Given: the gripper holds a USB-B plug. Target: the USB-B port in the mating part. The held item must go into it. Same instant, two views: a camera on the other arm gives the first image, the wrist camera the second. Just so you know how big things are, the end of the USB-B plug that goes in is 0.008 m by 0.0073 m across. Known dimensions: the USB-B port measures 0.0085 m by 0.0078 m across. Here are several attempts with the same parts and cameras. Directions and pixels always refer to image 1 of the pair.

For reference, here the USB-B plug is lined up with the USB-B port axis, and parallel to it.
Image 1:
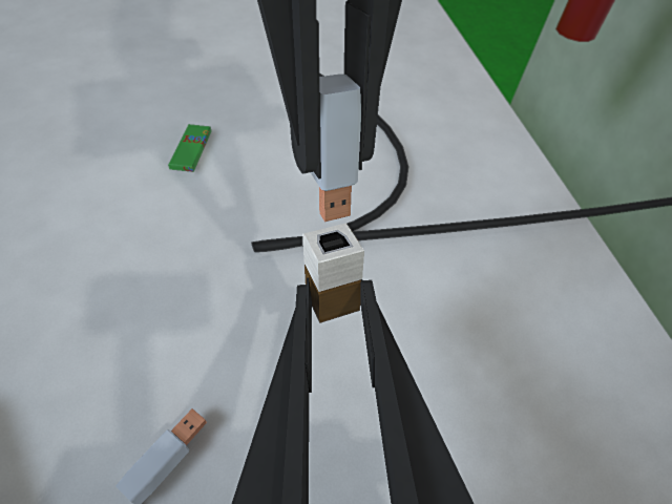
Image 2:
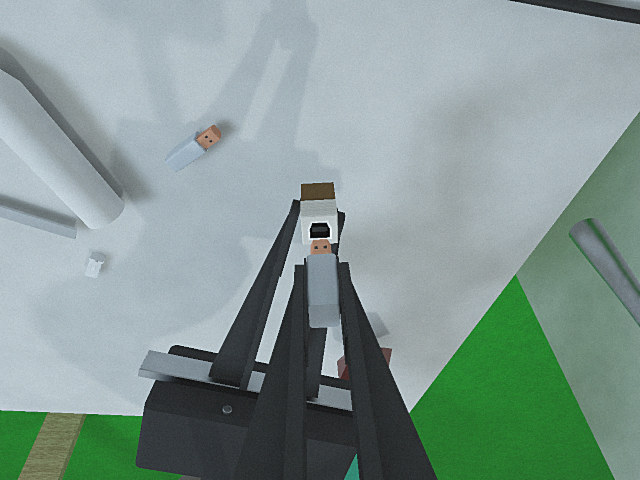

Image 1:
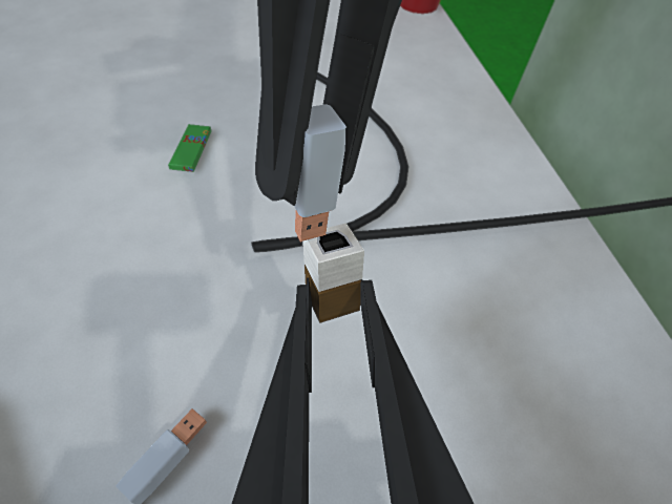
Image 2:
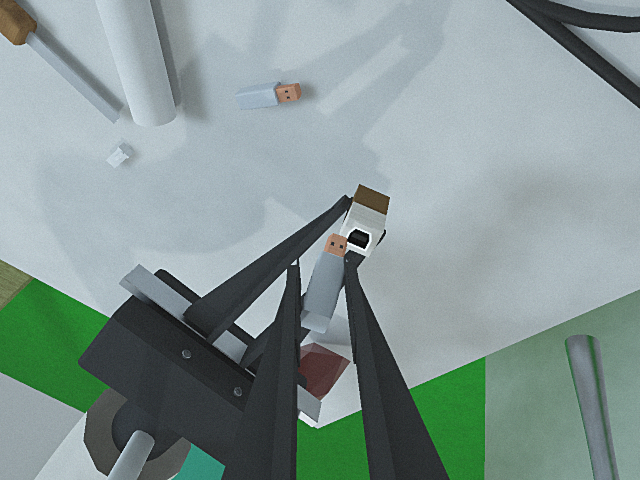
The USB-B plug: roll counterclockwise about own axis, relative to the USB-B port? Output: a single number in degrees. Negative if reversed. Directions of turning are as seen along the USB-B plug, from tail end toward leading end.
4

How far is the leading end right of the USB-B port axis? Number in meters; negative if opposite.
-0.0074
